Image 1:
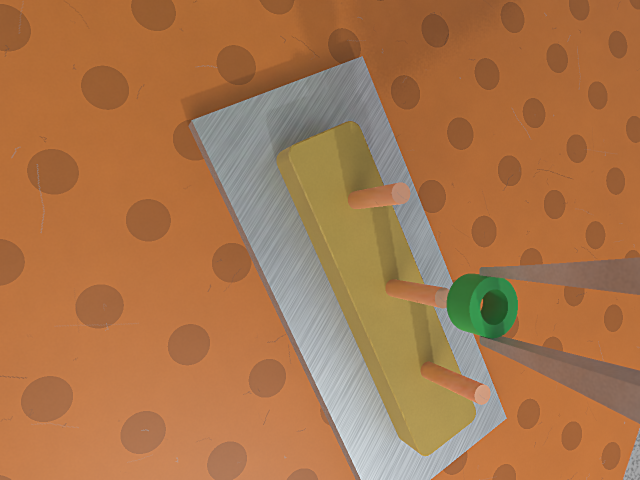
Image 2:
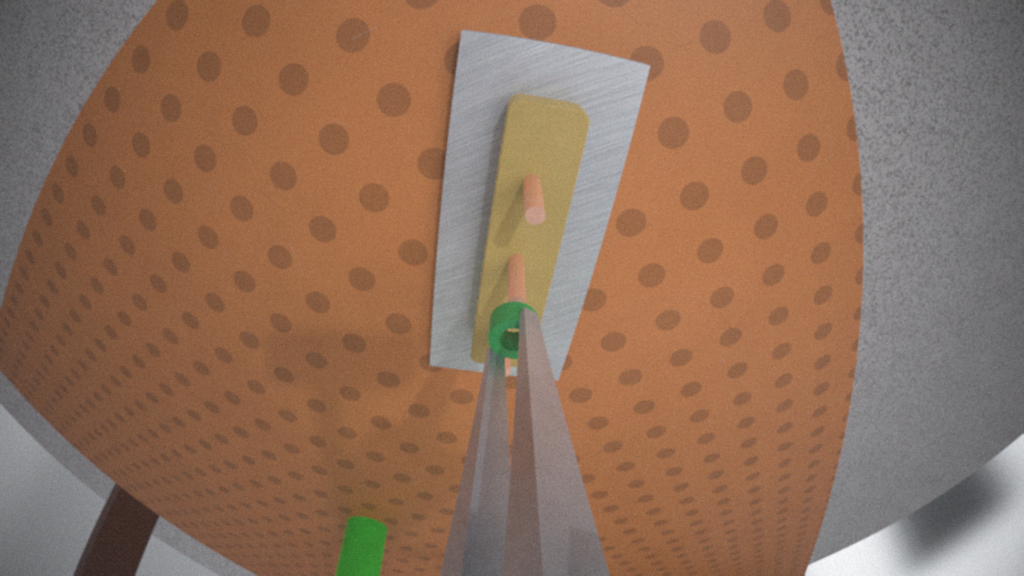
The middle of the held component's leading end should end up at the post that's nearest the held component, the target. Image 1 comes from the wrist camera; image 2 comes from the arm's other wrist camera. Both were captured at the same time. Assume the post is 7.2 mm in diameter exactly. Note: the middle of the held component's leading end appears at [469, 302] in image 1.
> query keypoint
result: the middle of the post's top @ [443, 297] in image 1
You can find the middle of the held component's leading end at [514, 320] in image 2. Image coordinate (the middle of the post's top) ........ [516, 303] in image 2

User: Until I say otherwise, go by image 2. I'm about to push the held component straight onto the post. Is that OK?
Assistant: Yes. It's lined up and straight, so guide it straight on.
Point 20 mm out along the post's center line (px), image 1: [483, 305]
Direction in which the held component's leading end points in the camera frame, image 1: [-0.38, 0.00, 0.92]
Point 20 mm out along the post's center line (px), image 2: [517, 336]
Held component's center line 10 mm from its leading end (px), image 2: [514, 338]
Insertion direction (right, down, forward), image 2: [0.00, -0.57, 0.82]
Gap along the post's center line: 11.9 mm
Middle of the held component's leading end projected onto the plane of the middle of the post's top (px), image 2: [514, 302]
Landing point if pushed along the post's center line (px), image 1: [446, 297]
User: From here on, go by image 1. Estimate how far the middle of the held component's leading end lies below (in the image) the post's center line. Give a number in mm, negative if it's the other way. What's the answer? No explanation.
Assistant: -0.2
